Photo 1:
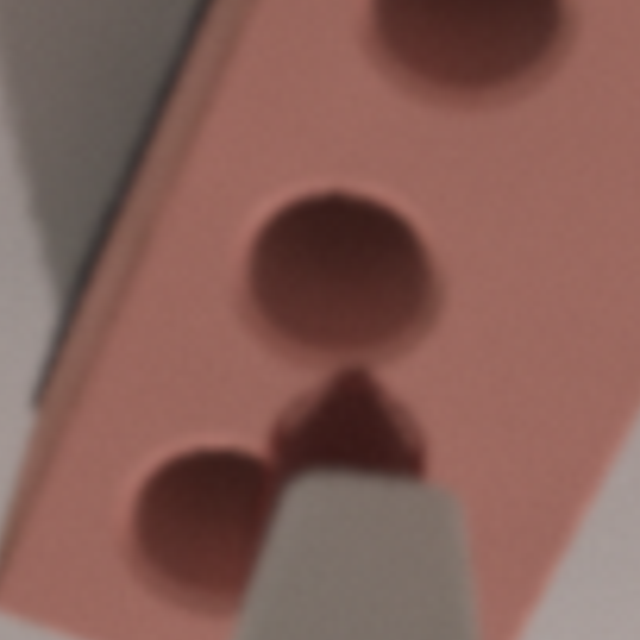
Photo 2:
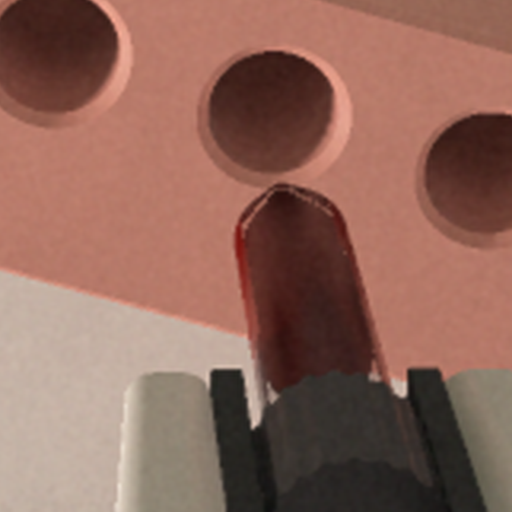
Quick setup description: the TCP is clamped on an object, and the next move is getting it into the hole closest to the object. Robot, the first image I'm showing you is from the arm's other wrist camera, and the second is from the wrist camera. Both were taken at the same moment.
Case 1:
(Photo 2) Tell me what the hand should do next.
Move the object 1.9 mm nearer to the camera. Then slide it straight in.
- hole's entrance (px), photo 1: [337, 280]
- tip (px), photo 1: [356, 382]
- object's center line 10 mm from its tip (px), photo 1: [345, 468]
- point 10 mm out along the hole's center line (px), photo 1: [325, 357]
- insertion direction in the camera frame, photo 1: [-0.02, -0.46, 0.89]
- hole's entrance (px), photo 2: [274, 117]
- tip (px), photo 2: [281, 195]
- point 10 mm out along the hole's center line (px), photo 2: [284, 163]
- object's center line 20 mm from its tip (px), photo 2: [306, 310]
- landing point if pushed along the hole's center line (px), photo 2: [269, 138]
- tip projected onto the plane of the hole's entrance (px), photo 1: [369, 289]
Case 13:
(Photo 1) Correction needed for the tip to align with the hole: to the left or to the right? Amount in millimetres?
2.1 mm left
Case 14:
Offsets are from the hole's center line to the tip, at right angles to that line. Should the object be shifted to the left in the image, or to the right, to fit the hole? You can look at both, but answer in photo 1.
It should be shifted to the left.
